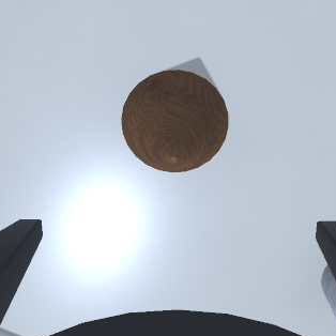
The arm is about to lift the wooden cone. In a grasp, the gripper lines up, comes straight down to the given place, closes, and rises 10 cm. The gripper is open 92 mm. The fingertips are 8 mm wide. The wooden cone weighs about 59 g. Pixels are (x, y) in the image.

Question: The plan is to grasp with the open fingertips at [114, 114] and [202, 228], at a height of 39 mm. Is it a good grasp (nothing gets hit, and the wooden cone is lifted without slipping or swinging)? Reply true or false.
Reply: false
